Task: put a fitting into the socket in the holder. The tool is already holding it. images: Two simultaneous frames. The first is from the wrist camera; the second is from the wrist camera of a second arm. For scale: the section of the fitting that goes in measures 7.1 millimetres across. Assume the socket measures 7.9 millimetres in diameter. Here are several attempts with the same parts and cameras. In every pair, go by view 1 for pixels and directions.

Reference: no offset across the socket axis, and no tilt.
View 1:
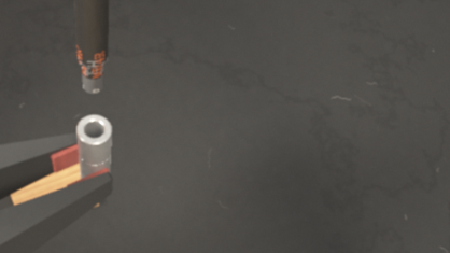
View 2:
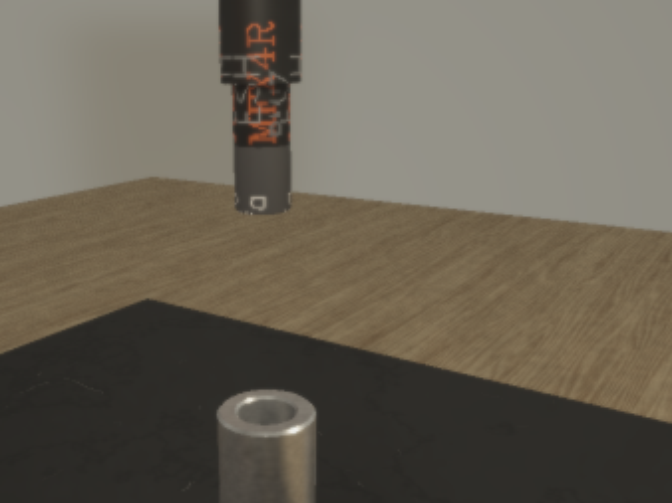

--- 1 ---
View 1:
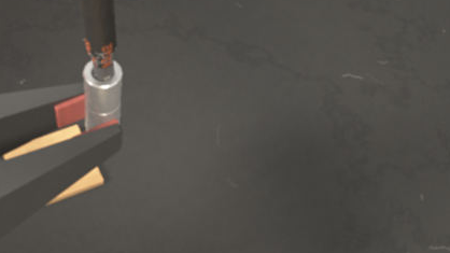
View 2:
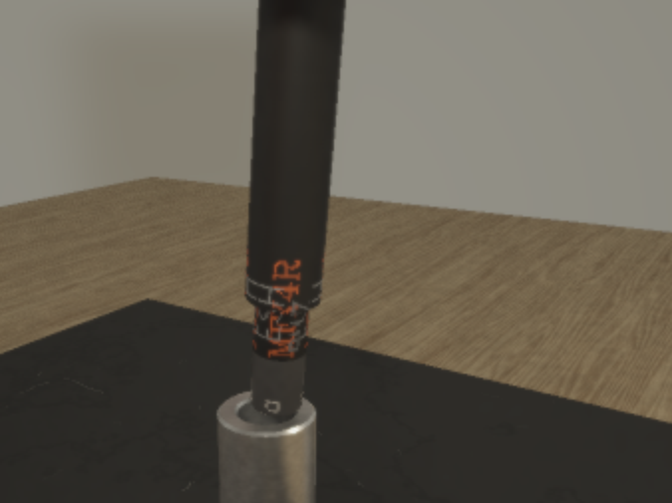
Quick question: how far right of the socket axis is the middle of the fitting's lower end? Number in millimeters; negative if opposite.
0.5

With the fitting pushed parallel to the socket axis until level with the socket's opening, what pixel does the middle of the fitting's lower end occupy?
x=104, y=74

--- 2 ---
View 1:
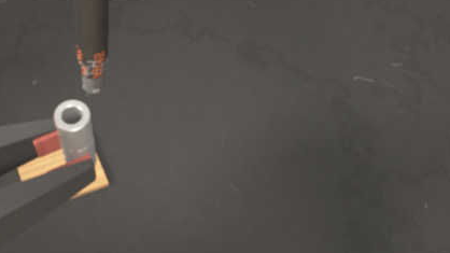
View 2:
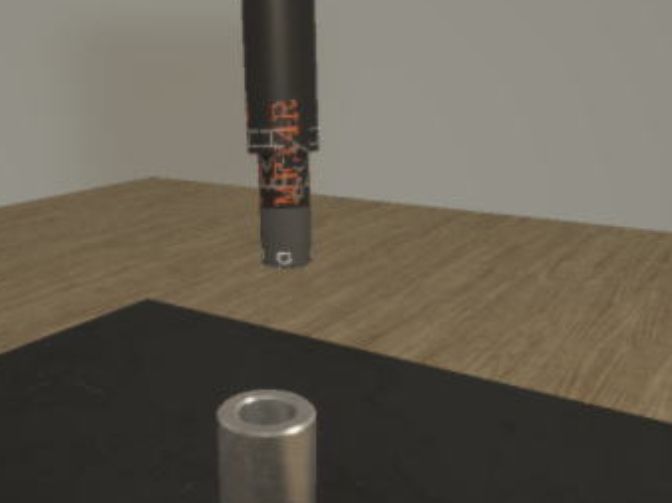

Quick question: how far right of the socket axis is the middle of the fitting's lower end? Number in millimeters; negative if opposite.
9.2

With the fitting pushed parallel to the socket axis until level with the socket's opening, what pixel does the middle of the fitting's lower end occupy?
x=96, y=112

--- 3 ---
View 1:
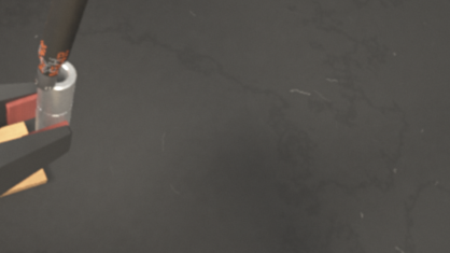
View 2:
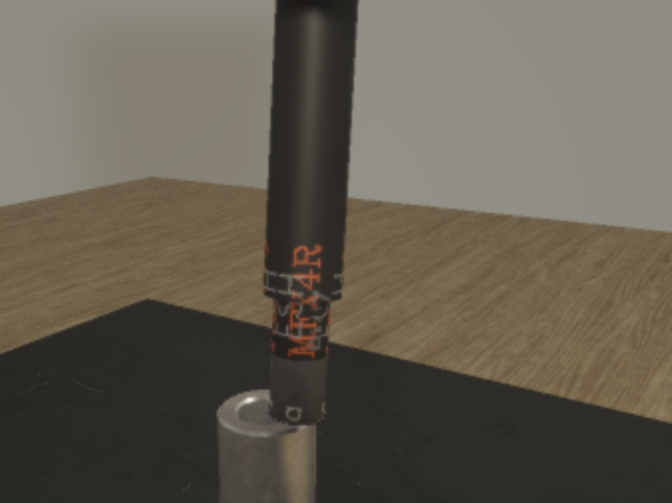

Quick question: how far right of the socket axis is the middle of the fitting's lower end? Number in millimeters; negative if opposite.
-3.8

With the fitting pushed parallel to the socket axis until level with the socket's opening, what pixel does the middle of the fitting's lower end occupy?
x=44, y=86
